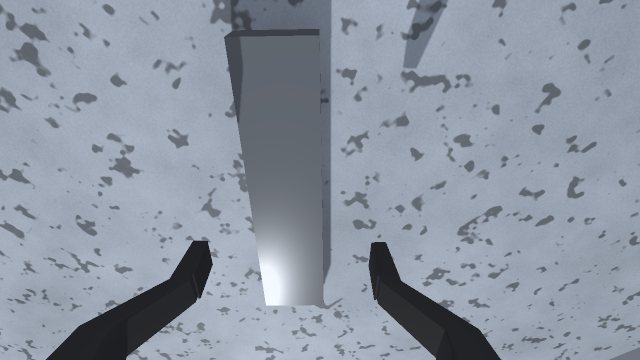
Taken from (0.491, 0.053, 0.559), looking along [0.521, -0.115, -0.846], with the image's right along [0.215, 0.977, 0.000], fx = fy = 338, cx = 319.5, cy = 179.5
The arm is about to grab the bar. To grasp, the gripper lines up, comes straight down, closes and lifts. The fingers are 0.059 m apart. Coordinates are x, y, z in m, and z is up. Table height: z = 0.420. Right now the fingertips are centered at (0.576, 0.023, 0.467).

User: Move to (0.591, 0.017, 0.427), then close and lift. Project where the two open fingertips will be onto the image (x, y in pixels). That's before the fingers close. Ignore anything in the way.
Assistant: (233, 218) and (352, 219)

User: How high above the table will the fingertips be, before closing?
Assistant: 0.007 m

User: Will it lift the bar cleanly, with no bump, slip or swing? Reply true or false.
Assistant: true

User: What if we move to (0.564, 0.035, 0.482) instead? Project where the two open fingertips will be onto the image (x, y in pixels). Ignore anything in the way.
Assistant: (219, 252) and (408, 253)

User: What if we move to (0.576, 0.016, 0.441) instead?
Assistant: (211, 212) and (346, 214)
